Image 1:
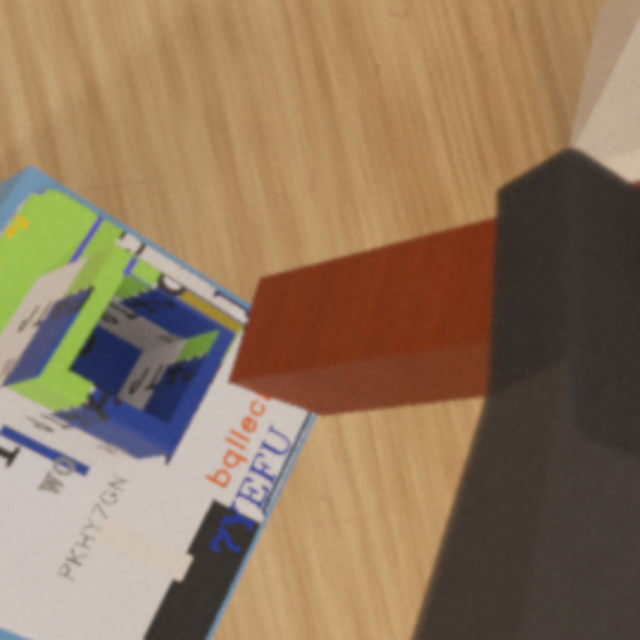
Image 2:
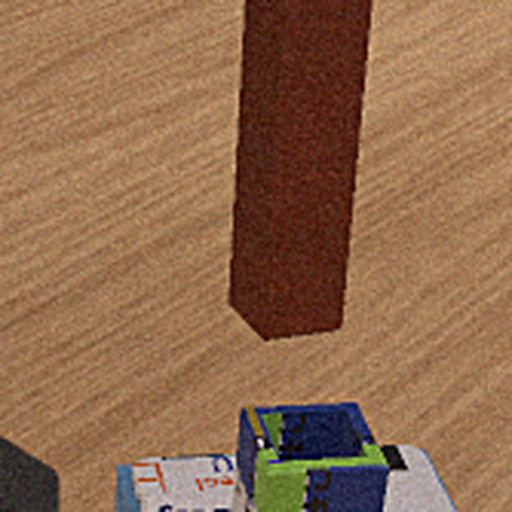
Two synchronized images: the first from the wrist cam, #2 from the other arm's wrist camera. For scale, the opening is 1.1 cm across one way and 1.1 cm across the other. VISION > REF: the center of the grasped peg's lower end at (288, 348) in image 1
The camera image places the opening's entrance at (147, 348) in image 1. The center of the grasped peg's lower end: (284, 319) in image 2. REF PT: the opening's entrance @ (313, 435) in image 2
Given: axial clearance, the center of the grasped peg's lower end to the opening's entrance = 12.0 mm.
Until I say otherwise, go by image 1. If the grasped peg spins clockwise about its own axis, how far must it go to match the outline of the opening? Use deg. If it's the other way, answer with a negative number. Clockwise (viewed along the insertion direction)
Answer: 11
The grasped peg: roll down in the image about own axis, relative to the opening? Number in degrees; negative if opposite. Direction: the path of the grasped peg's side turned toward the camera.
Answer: 11
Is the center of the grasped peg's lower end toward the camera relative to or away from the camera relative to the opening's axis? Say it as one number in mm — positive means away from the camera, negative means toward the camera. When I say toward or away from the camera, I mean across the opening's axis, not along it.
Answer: 8
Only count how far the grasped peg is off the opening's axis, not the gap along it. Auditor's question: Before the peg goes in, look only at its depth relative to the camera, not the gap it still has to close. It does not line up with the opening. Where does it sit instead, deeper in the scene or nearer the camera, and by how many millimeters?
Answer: Deeper in the scene, 8 mm
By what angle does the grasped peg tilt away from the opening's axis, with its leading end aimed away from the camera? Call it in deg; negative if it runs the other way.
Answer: -3
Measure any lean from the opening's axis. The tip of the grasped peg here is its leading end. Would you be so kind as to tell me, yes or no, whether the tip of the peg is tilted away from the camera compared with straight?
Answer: No
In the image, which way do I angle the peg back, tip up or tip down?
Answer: Tip down
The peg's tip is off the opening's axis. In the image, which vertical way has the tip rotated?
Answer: Up
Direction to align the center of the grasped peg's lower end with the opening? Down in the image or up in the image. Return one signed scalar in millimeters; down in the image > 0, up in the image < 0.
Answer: -3
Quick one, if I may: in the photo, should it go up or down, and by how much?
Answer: Up, 3 mm
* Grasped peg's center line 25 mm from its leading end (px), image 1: (454, 317)
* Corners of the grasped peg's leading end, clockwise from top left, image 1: (259, 284), (341, 319), (316, 410), (230, 379)
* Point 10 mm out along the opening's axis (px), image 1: (194, 335)
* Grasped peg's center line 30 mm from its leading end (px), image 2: (301, 80)
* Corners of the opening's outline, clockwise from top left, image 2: (260, 414), (345, 410), (368, 456), (280, 461)
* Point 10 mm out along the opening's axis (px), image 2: (321, 365)
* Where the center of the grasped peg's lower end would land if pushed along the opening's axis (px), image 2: (276, 403)
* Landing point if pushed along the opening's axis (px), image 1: (228, 362)
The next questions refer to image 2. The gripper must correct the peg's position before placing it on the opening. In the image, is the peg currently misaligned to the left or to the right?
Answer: To the left
